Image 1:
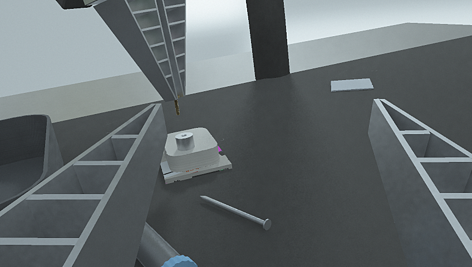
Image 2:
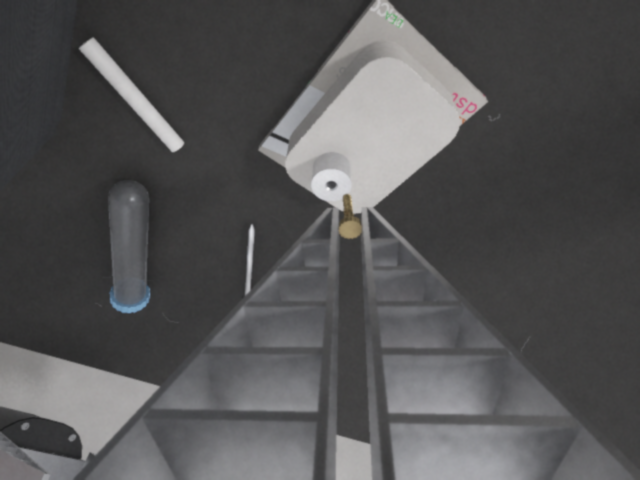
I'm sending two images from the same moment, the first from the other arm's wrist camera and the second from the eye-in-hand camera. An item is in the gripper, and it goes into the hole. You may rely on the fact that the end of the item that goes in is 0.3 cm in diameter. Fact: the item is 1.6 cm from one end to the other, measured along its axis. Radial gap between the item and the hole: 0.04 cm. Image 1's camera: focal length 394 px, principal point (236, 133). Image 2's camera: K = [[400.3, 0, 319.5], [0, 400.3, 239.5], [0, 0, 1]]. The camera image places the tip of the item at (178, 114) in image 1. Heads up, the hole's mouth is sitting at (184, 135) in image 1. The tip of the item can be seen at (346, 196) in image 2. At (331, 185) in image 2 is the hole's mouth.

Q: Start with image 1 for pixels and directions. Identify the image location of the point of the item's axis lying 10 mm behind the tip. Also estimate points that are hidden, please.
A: (176, 103)

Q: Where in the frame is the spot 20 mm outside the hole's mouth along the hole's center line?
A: (179, 112)

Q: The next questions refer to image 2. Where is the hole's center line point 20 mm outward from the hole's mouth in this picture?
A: (330, 222)

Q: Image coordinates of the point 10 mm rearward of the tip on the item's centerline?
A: (348, 216)

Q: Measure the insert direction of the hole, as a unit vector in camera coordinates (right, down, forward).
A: [0.04, -0.71, 0.70]

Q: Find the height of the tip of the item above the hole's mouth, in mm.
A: 15.9

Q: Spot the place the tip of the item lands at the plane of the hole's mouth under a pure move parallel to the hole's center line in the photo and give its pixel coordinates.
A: (346, 168)

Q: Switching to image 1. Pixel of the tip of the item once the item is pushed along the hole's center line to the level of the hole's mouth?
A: (181, 132)

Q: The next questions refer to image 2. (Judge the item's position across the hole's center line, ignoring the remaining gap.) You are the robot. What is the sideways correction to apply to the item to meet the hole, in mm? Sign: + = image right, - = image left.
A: -5.4 mm

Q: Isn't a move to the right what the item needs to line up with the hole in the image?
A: No

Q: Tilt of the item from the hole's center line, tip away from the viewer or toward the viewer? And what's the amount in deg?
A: 3° away

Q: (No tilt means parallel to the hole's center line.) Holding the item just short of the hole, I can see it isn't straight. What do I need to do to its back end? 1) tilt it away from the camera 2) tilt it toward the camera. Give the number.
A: 1

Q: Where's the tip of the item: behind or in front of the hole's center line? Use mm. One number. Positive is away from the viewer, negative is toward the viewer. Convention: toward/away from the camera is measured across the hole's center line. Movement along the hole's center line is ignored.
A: -7.8

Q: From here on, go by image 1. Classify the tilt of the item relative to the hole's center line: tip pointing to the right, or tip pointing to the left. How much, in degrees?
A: 0°
